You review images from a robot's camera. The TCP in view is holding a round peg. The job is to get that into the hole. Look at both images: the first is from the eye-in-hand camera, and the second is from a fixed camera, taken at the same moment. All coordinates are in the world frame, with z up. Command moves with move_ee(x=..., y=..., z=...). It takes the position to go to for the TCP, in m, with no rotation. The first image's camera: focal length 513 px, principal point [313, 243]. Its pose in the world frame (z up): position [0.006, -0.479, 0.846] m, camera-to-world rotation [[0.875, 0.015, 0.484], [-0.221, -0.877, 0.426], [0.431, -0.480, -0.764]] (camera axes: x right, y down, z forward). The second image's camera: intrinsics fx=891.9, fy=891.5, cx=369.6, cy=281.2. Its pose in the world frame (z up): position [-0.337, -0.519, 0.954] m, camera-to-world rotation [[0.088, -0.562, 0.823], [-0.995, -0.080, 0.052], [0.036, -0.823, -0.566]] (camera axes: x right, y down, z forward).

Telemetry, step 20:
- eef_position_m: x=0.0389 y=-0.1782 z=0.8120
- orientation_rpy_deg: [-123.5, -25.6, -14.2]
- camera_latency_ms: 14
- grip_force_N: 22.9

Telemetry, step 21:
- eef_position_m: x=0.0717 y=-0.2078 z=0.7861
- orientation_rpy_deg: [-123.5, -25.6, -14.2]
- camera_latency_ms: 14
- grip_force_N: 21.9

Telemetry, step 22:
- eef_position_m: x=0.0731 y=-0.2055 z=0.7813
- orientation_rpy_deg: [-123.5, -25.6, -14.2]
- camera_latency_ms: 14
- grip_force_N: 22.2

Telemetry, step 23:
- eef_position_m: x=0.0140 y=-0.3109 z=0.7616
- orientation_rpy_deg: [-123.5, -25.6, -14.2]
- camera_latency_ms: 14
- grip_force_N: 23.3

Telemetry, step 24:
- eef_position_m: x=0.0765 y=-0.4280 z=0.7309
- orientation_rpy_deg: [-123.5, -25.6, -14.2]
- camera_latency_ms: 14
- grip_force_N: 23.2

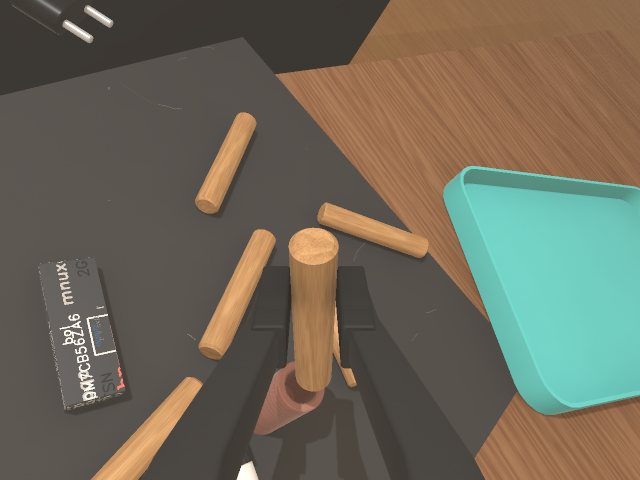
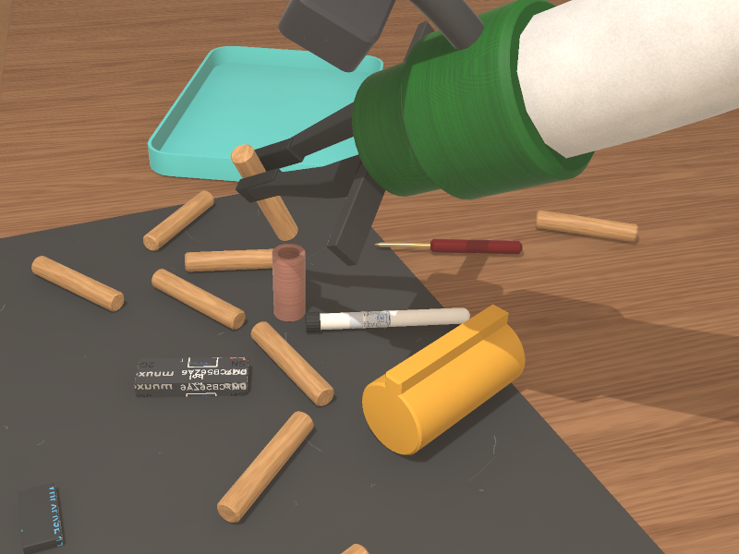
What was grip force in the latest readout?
23.2 N
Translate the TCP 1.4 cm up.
move_ee(x=0.0765, y=-0.4280, z=0.7449)
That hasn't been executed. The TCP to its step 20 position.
move_ee(x=0.0389, y=-0.1782, z=0.8120)
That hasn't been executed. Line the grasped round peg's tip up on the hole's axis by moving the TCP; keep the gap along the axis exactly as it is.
move_ee(x=0.0787, y=-0.4276, z=0.7309)
